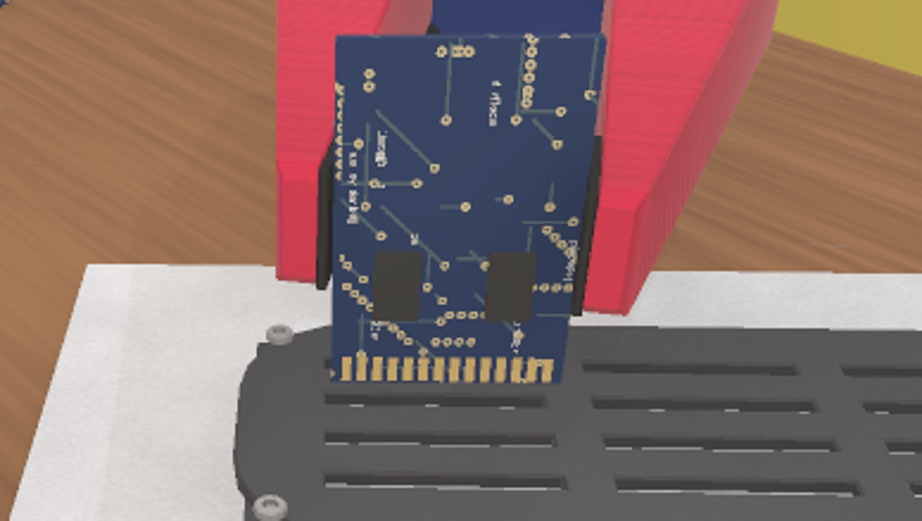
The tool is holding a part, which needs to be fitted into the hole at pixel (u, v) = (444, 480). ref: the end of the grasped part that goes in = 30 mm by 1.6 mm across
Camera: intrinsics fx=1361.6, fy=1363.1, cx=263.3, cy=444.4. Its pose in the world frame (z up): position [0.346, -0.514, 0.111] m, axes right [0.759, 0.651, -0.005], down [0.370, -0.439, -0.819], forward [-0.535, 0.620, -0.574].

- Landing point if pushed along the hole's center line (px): (439, 447)

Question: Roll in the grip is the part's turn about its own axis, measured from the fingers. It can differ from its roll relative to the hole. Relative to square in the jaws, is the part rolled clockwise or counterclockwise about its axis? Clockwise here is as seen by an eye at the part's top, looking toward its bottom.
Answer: Counterclockwise

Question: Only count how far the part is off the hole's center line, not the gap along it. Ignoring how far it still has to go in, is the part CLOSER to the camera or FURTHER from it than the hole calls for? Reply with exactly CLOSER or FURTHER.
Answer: FURTHER

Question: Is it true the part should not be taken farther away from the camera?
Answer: Yes

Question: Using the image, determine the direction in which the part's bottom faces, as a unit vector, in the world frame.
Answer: [0.00, 0.02, -1.00]

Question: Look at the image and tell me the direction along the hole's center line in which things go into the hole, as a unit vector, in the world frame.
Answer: [0.00, 0.00, -1.00]

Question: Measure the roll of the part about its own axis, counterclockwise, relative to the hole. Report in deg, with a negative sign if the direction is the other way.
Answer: -0.3

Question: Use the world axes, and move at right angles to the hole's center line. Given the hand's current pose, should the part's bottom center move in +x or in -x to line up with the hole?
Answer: +x

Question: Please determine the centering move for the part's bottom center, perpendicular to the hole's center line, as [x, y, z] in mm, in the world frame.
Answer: [4.8, -5.8, 0.0]
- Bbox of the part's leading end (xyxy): [330, 376, 561, 384]
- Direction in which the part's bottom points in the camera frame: [0.02, 0.81, 0.59]
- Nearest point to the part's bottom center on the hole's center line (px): (450, 412)
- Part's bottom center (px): (445, 380)
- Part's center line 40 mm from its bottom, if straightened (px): (469, 84)
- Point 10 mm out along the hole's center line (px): (450, 416)
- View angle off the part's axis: 56.7 degrees
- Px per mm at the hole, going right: 7.7
